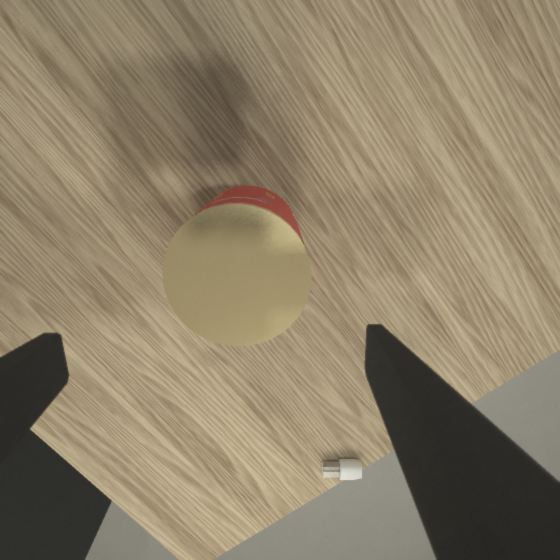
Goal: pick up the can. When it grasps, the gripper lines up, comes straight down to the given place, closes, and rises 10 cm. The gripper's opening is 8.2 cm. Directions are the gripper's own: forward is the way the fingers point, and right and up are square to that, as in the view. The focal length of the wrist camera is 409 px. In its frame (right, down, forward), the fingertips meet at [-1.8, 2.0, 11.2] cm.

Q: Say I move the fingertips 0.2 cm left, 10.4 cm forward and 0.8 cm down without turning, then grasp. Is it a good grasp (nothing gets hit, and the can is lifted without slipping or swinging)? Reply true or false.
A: true

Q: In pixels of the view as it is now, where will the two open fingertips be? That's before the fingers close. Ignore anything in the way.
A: [160, 273] and [317, 269]

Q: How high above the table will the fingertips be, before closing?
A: 9.9 cm
